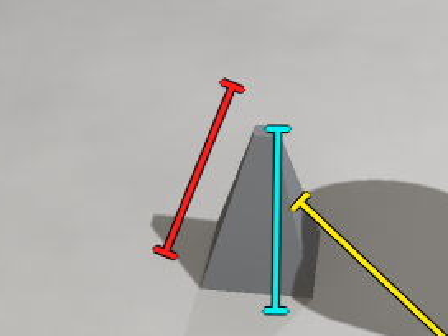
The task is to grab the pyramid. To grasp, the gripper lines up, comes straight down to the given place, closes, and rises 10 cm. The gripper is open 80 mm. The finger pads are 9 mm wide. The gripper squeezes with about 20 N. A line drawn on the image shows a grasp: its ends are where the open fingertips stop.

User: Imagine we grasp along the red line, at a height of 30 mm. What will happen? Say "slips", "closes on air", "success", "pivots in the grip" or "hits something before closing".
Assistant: closes on air
